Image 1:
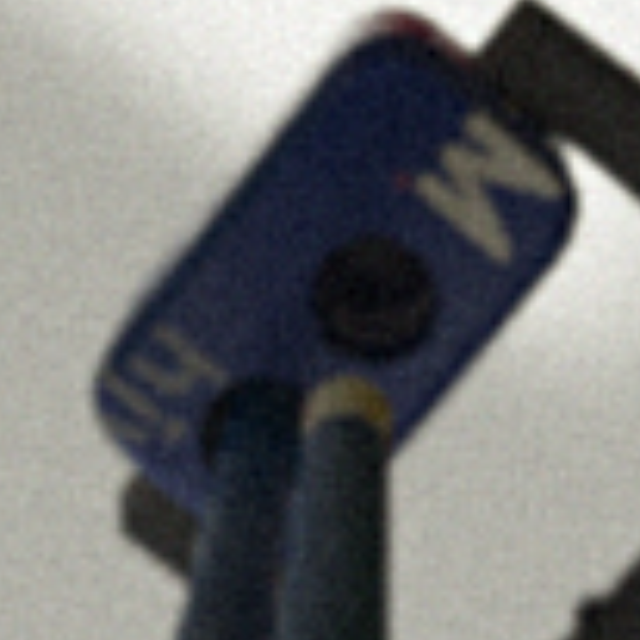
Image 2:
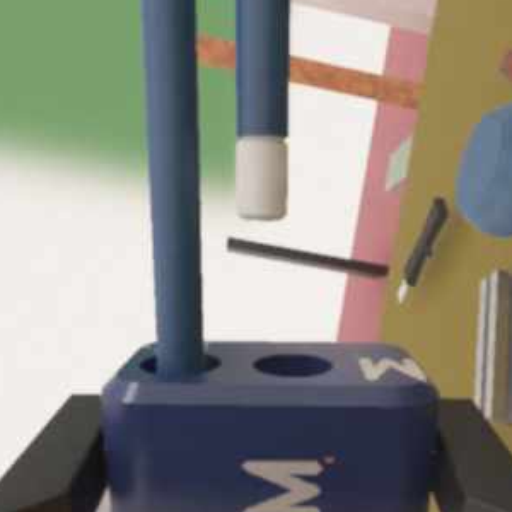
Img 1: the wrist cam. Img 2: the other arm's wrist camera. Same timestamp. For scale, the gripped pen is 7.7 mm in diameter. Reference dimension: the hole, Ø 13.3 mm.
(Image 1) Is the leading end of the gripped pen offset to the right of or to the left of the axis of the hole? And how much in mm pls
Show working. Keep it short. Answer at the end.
Leading end at (349, 415), hole at (374, 302)
Gap along the axis ≈ 23.3 mm
Pushed straight in, it lands at (354, 349)
Its miss has a component of 20.9 px left
Scale that way ≈ 9.88 px/mm
Offset = 20.9 / 9.88 = 2.1 mm
So: Left, 2.1 mm
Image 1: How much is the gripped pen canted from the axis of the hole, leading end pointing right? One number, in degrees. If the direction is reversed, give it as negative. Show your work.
Leading end at (349, 415)
30 mm back along its center line: (341, 525)
If it were straight, that would be at (341, 525)
The difference has a component of 0.0 px left
At about 12.76 px/mm, that's 0.0 / 12.76 = 0.0 mm
Its tail end leans asin(0.0 / 30) = 0° that way
So: 0
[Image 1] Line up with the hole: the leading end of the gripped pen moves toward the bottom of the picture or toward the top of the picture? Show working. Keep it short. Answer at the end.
Leading end at (349, 415), hole at (374, 302)
Gap along the axis ≈ 23.3 mm
Pushed straight in, it lands at (354, 349)
Its miss has a component of 47.4 px toward the bottom of the picture
Scale that way ≈ 9.82 px/mm
Offset = 47.4 / 9.82 = 4.8 mm
So: Up
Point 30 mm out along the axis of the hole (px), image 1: (371, 383)
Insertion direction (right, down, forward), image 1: [-0.01, -0.40, 0.91]
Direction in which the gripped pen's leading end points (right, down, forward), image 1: [-0.01, -0.40, 0.91]
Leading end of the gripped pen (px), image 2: (262, 220)
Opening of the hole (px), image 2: (292, 364)
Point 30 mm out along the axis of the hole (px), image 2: (296, 175)
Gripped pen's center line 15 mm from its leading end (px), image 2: (262, 115)
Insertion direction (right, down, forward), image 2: [-0.02, 0.97, 0.25]
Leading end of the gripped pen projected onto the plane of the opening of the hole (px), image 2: (261, 367)
